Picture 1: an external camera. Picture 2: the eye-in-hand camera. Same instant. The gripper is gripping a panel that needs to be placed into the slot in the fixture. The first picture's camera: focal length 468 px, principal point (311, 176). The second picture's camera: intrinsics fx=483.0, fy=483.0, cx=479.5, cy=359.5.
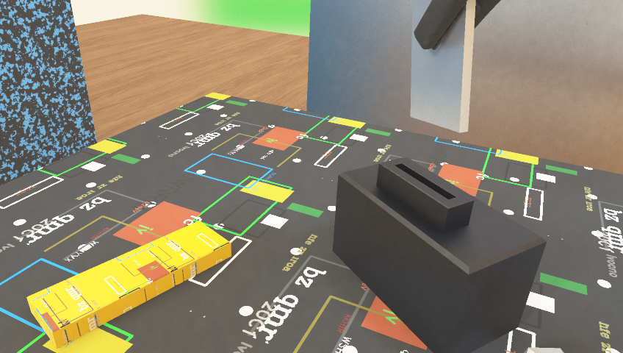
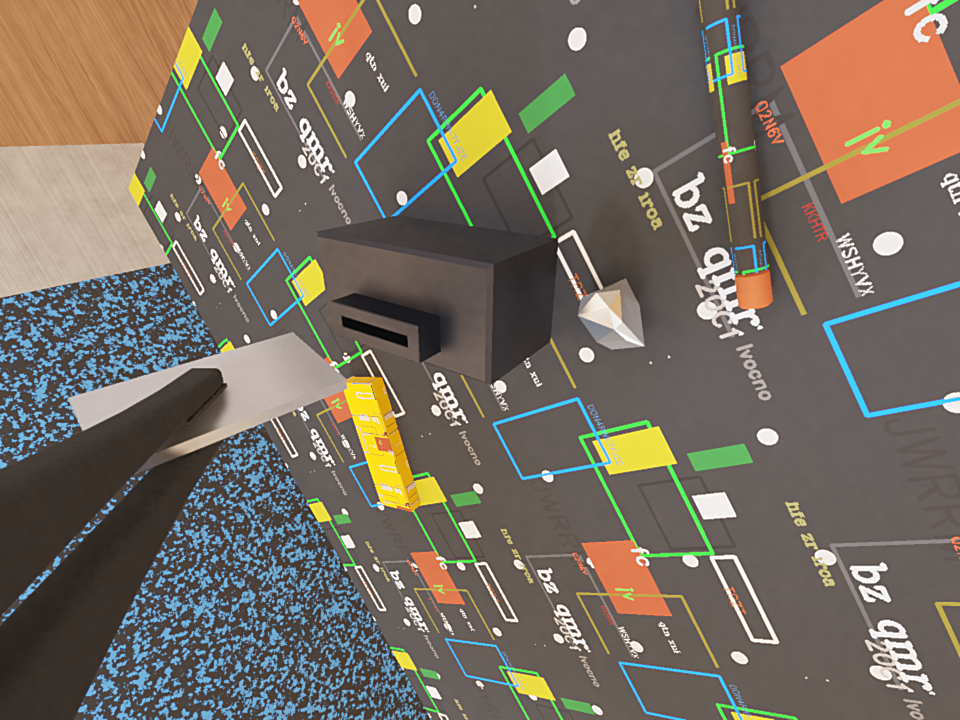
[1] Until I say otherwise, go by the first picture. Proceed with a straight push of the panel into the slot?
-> No. Swing the panel's tail end 7.5° right and 6.8° toward the camera, pivoting on its tip. Roll it 9.7° counterclockwise, as seen from its tail end. Shift the panel 1.6 mm left and 1.9 mm away from the camera. Then push it straight in.
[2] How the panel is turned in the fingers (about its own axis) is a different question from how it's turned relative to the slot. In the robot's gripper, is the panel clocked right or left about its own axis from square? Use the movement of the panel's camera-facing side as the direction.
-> Left
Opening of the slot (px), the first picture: (423, 179)
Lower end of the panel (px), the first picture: (436, 123)
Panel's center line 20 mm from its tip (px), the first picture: (438, 78)
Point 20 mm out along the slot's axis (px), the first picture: (430, 141)
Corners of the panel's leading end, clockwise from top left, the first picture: (410, 117), (417, 115), (467, 131), (459, 133)
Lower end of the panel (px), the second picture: (318, 359)
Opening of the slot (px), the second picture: (372, 331)
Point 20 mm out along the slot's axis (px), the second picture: (334, 347)
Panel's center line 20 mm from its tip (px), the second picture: (264, 377)
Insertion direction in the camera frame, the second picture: [0.56, -0.36, 0.74]
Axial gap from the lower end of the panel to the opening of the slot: 29.4 mm
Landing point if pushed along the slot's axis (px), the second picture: (377, 333)
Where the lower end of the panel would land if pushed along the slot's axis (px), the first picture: (426, 182)
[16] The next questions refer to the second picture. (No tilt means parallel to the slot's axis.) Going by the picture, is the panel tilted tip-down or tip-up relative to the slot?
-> tip-down
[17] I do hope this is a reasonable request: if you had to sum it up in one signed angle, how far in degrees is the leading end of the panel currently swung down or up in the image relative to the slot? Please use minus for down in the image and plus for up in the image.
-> -4.8°
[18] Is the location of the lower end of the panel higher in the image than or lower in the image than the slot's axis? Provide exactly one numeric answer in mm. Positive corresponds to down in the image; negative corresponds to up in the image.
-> 1.5
